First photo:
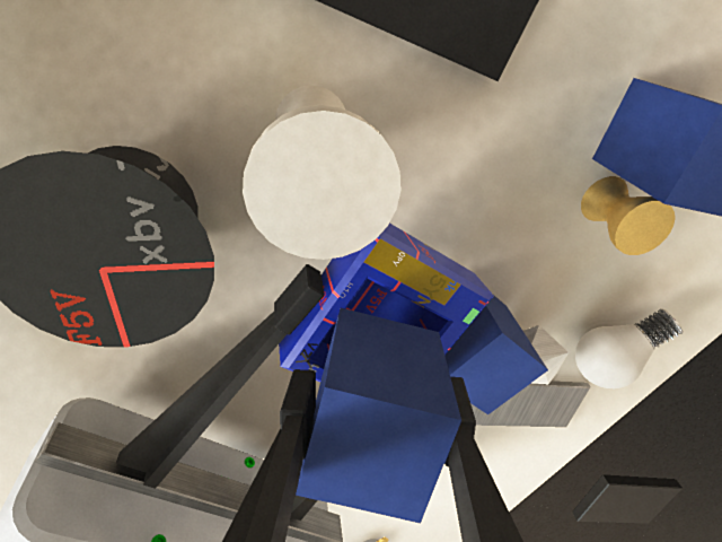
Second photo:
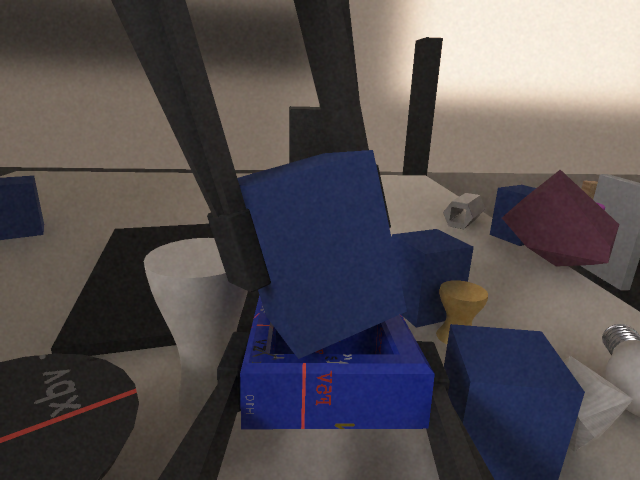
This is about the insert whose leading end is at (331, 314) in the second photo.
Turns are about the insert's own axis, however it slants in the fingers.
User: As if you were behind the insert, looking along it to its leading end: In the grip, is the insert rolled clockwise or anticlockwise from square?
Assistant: clockwise
